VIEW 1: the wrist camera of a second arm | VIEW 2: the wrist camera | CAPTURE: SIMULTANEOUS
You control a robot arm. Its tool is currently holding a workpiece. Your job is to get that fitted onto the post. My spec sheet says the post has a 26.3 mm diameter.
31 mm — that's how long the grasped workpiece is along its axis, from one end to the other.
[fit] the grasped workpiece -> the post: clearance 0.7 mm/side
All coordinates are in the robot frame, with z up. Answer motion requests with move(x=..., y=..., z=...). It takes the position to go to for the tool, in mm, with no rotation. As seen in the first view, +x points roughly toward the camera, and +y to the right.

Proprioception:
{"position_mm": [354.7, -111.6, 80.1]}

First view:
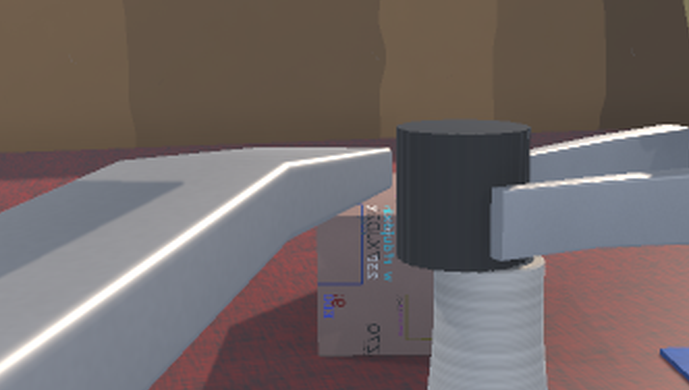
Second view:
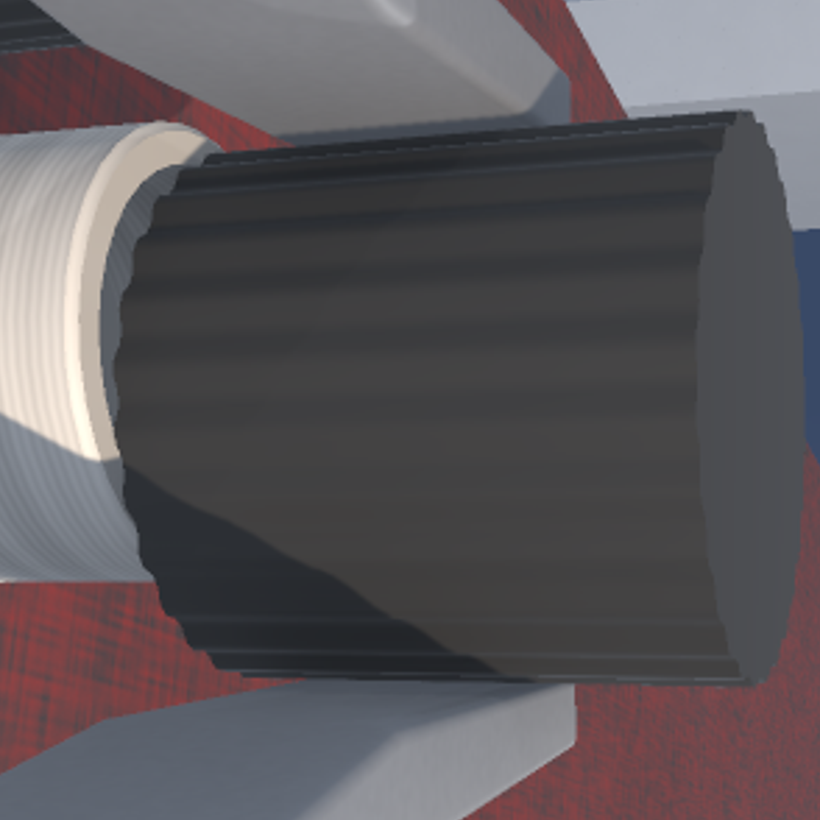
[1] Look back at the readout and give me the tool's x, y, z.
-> [354.7, -111.6, 80.1]
